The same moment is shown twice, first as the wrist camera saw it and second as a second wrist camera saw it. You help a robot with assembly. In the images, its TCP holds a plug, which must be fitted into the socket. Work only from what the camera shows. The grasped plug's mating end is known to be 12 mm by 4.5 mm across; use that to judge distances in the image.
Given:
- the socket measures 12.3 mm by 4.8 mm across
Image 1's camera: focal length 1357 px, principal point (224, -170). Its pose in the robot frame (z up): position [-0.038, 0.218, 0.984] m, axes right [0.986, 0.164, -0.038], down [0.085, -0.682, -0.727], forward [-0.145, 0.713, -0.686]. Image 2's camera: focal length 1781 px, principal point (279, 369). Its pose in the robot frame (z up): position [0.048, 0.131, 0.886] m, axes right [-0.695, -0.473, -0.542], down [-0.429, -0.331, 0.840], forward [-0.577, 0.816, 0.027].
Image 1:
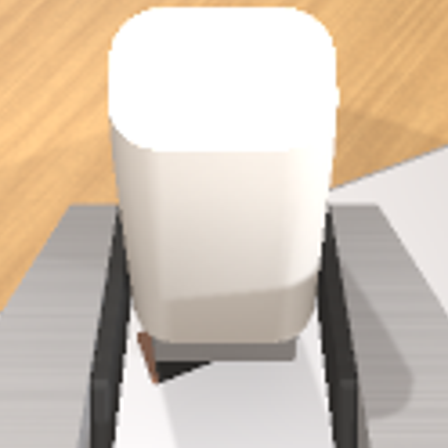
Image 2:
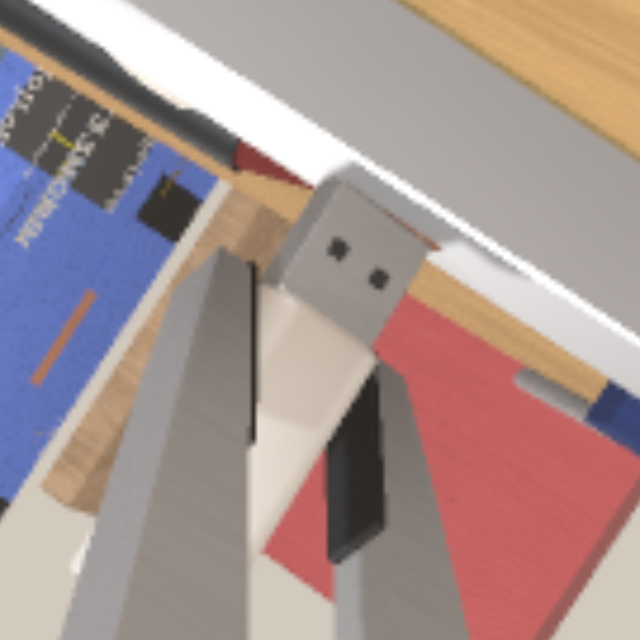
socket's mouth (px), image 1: (211, 333)
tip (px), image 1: (224, 335)
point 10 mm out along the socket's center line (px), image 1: (210, 285)
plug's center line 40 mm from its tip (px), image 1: (222, 110)
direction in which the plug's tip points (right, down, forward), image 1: [0.00, 0.64, 0.77]
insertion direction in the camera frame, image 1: [0.00, 0.66, 0.75]
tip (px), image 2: (378, 211)
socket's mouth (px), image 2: (386, 216)
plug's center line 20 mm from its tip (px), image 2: (270, 387)
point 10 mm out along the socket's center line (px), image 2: (332, 302)
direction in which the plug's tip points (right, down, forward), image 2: [0.52, -0.85, 0.09]
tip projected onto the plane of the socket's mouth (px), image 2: (379, 210)
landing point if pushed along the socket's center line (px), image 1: (224, 336)
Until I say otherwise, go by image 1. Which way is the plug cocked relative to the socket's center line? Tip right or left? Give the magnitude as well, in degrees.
0°
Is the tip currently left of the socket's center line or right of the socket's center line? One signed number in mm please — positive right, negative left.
1.1
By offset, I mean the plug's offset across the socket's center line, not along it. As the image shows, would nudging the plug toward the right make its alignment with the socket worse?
Yes
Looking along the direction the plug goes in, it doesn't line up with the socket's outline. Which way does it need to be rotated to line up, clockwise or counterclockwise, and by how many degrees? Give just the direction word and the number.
counterclockwise 22
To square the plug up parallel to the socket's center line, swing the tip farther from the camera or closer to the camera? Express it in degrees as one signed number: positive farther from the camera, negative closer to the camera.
-1
